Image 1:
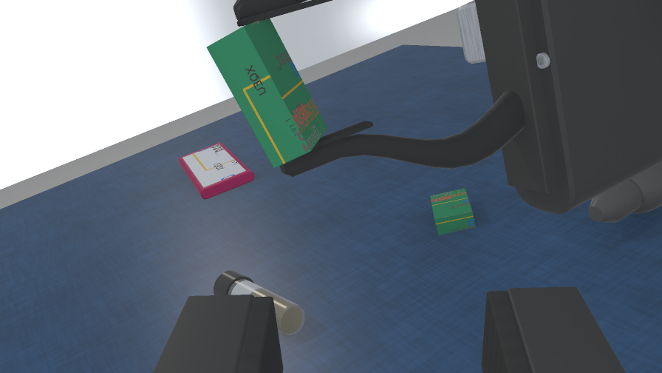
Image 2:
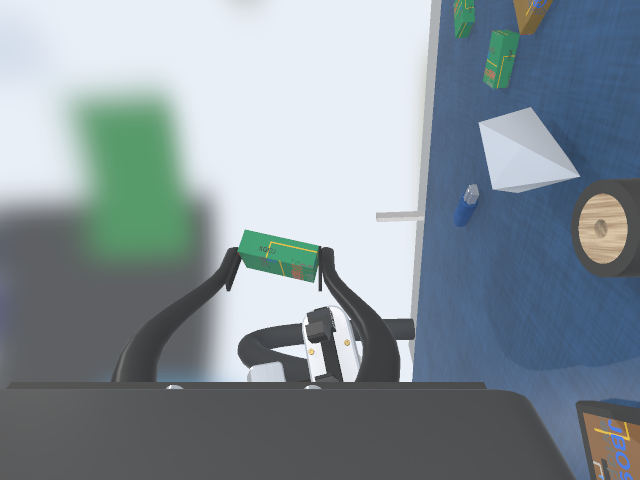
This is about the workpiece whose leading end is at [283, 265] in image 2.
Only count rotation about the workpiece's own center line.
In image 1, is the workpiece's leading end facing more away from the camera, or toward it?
toward

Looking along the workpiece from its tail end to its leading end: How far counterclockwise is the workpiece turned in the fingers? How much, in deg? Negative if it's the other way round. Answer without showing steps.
-13

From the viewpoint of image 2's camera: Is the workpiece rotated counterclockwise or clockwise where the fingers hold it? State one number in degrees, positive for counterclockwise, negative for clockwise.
-13

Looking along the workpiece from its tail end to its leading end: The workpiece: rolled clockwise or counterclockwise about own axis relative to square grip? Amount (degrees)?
13° clockwise
